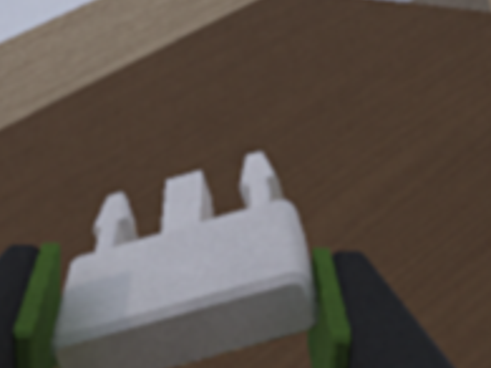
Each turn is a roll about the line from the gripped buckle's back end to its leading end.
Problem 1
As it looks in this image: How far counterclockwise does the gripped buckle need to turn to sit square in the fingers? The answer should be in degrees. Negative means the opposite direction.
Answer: -19
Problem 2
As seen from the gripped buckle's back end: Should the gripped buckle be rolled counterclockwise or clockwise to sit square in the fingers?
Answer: clockwise
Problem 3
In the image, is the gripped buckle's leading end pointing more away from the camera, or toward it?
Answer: away
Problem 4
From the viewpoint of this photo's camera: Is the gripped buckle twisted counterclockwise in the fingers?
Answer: yes
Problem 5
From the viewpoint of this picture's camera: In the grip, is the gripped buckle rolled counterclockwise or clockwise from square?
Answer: counterclockwise
